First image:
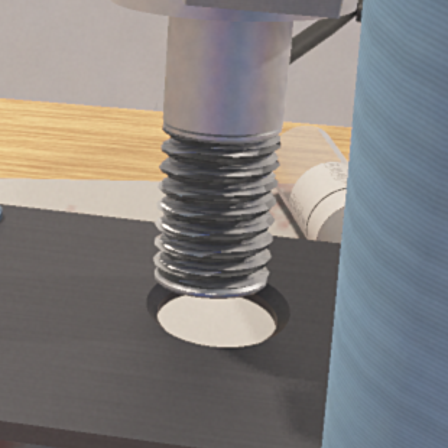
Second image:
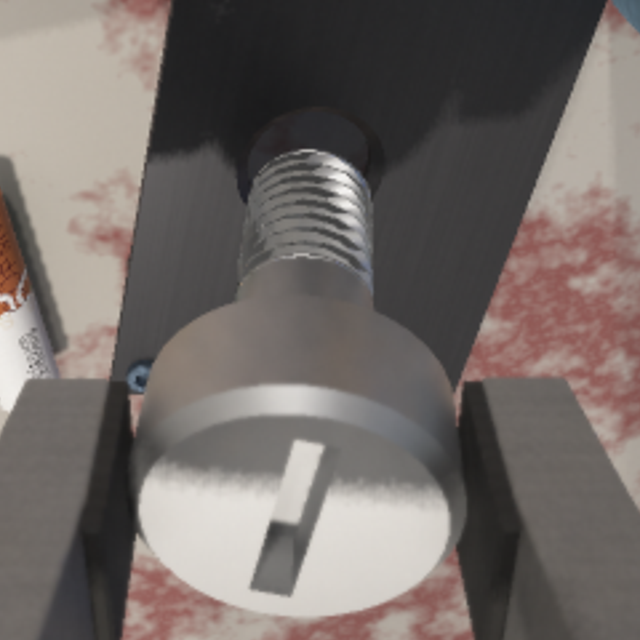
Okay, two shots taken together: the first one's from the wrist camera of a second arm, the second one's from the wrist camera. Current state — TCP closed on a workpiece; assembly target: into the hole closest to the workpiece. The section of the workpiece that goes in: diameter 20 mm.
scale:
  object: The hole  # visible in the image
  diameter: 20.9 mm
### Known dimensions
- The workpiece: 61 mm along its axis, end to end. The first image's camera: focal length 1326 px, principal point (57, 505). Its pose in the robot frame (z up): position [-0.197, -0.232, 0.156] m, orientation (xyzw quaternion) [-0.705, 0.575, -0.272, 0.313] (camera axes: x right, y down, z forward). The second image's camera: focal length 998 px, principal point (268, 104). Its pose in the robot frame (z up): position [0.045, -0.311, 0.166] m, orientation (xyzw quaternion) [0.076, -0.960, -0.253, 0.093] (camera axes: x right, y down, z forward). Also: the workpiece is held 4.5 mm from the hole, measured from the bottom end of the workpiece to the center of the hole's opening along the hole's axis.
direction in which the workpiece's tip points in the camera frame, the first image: [-0.02, 0.87, 0.49]
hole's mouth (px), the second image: (311, 172)
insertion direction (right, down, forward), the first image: [-0.02, 0.75, 0.66]
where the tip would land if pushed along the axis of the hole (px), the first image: (207, 303)
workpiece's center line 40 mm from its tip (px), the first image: (229, 36)
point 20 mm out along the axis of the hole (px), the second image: (335, 247)
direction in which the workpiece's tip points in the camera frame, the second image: [0.07, -0.51, 0.86]
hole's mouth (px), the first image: (218, 306)
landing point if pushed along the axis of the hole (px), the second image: (305, 181)
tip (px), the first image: (210, 280)

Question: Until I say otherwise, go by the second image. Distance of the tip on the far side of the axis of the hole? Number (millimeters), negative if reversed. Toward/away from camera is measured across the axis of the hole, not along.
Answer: +1.4

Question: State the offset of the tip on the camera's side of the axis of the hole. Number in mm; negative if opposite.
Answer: -1.4
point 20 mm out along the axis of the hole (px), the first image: (230, 201)
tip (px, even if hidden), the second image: (309, 196)
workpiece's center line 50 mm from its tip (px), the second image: (296, 443)

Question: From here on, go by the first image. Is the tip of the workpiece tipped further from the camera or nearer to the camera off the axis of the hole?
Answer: nearer

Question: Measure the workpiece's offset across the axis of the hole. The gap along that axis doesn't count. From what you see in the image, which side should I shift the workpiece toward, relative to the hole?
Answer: The right

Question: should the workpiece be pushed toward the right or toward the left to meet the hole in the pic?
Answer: toward the right
